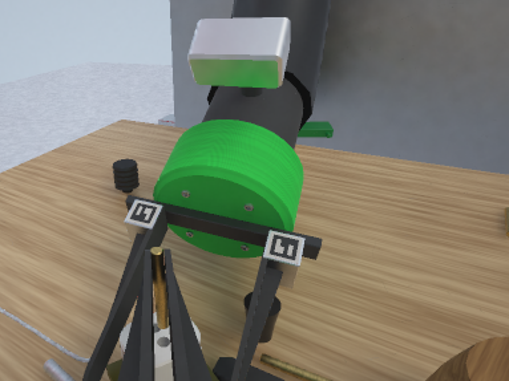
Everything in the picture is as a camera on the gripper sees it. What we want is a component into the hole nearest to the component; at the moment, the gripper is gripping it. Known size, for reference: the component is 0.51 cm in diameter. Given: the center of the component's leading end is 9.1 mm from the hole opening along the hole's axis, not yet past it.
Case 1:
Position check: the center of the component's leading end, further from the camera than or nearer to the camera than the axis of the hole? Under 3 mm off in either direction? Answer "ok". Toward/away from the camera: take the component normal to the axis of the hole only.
ok
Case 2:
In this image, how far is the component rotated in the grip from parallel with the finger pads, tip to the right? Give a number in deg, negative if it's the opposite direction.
+2
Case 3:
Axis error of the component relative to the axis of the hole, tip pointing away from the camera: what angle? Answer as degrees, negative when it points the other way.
-1
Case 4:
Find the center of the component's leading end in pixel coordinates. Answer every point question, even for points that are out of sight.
[163, 325]
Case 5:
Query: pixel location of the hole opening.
[163, 341]
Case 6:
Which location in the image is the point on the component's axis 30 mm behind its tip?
[158, 268]
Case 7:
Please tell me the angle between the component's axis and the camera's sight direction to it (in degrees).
44 deg
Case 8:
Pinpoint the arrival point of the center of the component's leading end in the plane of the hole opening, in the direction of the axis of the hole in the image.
[164, 340]
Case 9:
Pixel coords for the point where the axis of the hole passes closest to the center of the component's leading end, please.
[162, 326]
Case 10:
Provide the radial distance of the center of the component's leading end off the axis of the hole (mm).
1.0 mm
